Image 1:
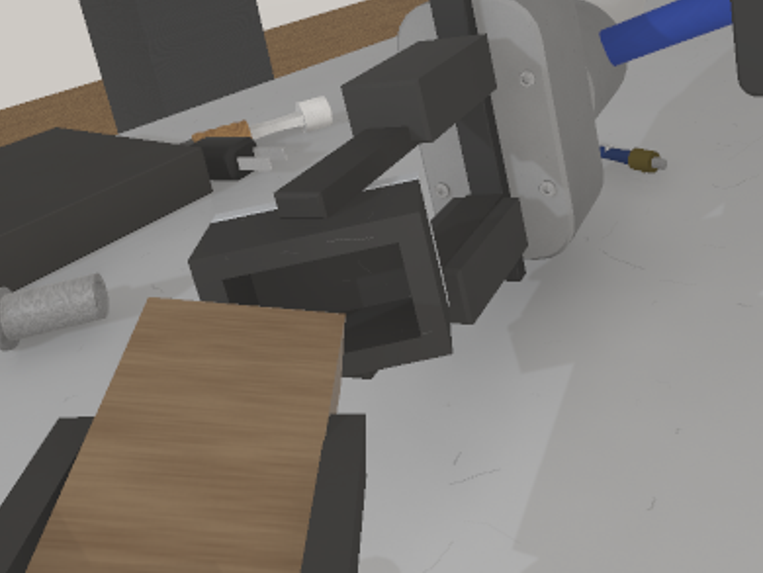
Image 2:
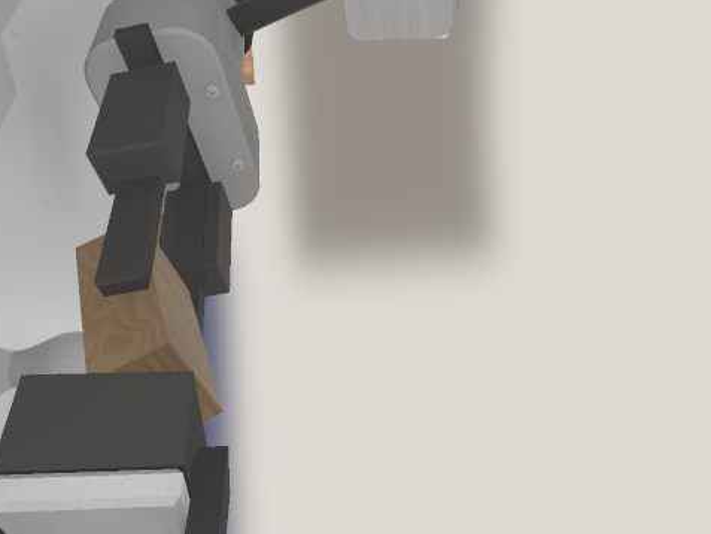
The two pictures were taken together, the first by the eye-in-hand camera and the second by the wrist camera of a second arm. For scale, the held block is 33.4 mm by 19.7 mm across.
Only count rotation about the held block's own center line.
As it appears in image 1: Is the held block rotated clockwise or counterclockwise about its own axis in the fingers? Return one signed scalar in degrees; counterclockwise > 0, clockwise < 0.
-5
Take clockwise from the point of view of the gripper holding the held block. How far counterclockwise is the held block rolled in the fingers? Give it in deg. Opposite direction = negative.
-5
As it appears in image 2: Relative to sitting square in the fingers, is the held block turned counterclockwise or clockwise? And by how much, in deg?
counterclockwise, 5°
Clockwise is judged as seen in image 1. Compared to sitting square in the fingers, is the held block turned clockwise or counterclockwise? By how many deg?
clockwise, 5°
